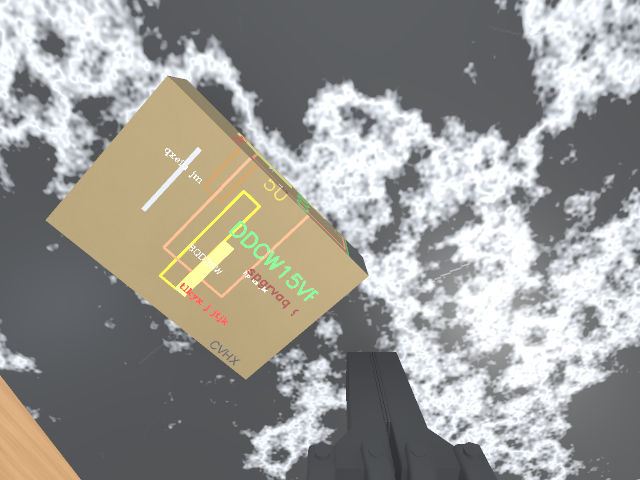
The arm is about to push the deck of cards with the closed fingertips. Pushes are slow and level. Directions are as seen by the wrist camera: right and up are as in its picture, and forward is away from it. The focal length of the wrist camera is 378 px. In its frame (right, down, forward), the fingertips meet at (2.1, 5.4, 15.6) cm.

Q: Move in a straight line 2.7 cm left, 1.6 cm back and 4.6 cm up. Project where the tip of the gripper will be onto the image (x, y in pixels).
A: (304, 261)

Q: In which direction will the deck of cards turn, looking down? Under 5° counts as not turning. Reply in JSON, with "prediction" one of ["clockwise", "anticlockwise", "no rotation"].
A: {"prediction": "anticlockwise"}

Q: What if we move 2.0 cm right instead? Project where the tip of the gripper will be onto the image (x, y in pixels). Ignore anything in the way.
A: (418, 369)
